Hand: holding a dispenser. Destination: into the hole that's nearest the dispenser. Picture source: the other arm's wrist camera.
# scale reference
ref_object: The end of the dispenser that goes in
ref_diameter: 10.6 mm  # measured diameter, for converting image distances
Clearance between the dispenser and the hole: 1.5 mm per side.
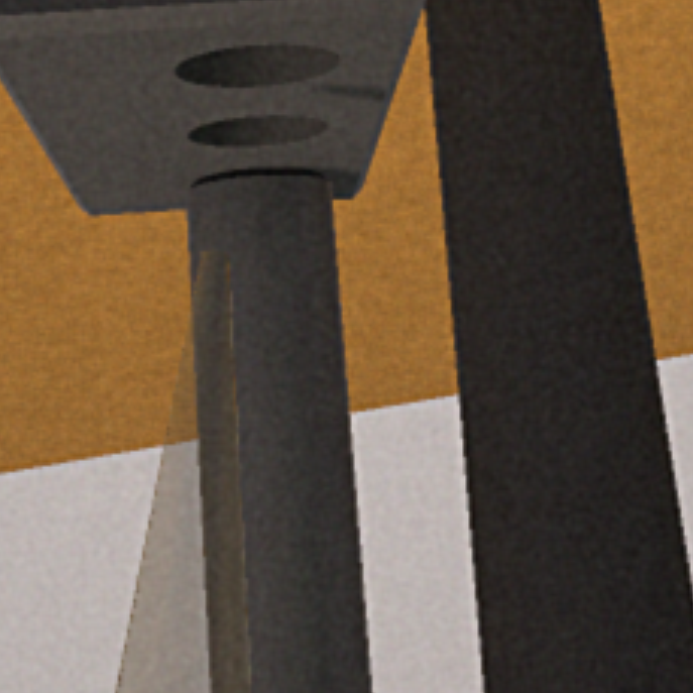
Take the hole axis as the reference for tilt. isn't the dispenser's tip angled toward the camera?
no

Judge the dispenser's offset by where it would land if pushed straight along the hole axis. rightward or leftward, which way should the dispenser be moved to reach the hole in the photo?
rightward

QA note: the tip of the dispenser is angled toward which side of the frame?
Right
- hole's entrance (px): (257, 66)
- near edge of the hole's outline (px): (257, 45)
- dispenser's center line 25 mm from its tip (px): (190, 601)
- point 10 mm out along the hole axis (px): (265, 190)
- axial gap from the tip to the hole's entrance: 14.7 mm
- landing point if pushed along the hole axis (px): (205, 71)
